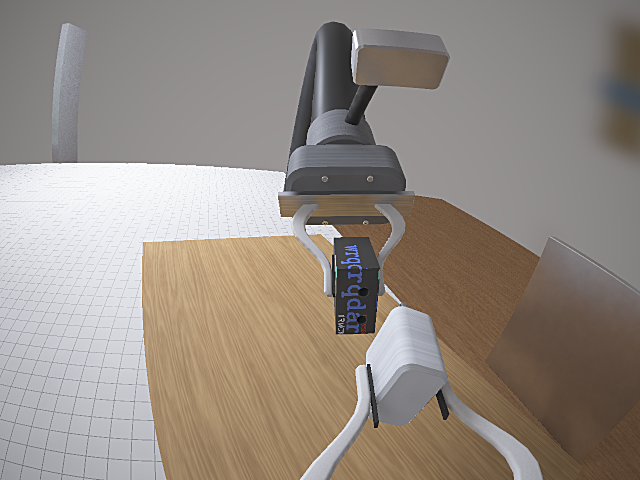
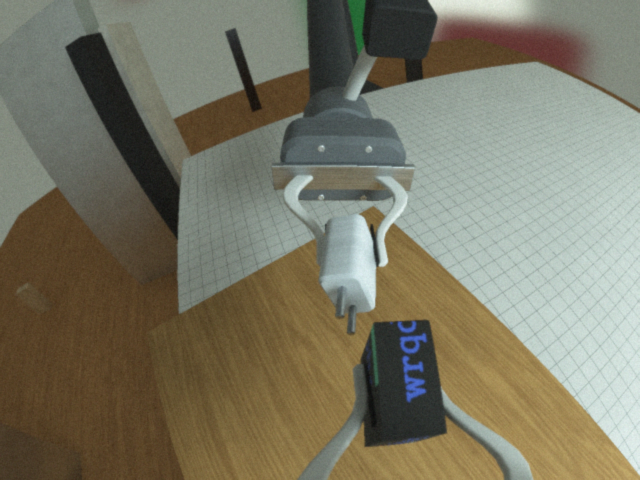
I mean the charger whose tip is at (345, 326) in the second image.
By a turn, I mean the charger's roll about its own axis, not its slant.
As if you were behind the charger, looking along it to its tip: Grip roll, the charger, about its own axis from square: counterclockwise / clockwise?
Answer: clockwise
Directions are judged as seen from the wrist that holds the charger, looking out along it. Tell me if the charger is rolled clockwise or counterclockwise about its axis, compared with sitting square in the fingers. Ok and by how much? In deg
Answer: 20.6° clockwise
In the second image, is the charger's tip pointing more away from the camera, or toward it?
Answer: toward
